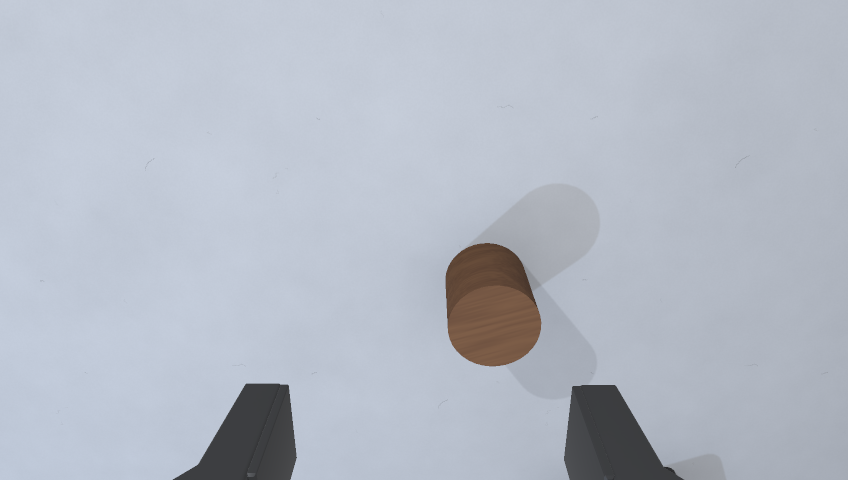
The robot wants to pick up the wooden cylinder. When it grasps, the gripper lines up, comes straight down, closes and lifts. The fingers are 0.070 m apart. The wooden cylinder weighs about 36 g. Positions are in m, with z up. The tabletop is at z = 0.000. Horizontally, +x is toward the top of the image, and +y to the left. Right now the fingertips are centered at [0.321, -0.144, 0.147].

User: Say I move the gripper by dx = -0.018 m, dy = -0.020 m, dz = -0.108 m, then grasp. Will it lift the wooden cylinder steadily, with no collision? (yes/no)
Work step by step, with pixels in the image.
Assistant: Open fingertips: [396, 287] and [557, 288]
Their height above the table: 0.039 m
Way in: clear.
The fingers overlap it by 0.007 m from their tips.
Width at the pads: 0.038 m
Once gripped, the pads press on it about 15° from head-on.
Weight: about 36 g
Center of mass: [489, 301], 0.012 m horizontally from the middle of where it's gripped
The pads can hold that.
Answer: yes

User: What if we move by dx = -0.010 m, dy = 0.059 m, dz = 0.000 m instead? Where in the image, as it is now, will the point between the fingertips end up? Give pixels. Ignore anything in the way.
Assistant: [206, 450]

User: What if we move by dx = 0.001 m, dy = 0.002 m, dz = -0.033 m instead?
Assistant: [424, 348]
